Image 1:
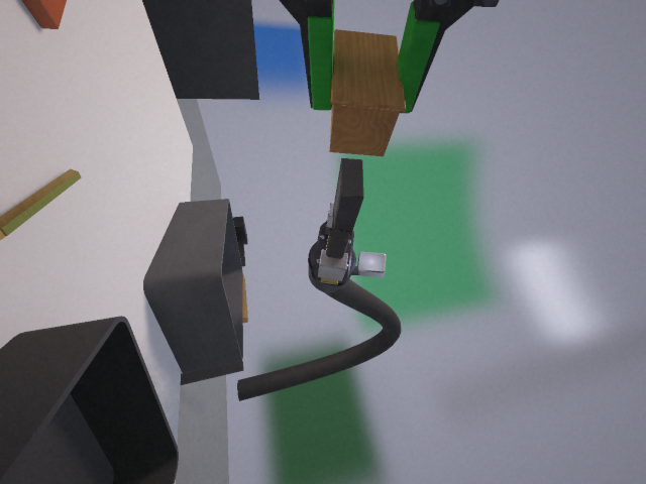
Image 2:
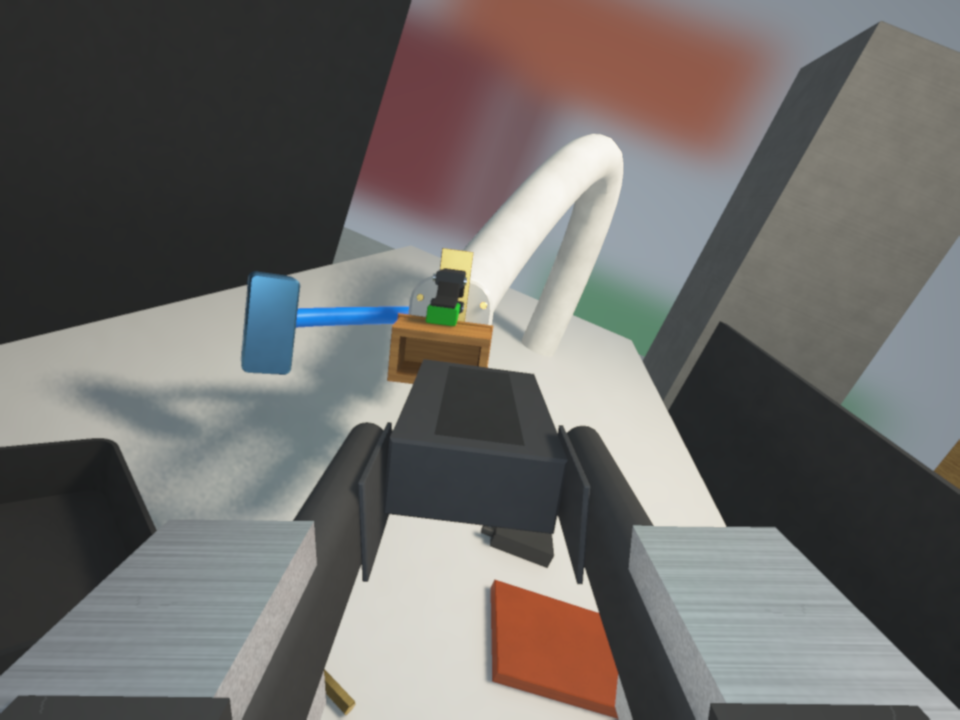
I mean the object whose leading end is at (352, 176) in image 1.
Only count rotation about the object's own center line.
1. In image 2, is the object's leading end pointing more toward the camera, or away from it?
away
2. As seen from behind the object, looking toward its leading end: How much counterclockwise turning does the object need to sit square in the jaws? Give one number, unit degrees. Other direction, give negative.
7
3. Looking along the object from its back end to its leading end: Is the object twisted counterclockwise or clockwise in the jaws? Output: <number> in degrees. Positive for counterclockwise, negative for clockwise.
-7
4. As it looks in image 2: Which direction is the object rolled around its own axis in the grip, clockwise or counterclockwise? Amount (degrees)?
clockwise, 7°
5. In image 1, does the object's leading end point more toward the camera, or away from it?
toward
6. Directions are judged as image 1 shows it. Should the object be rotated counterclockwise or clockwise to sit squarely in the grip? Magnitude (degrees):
clockwise, 7°
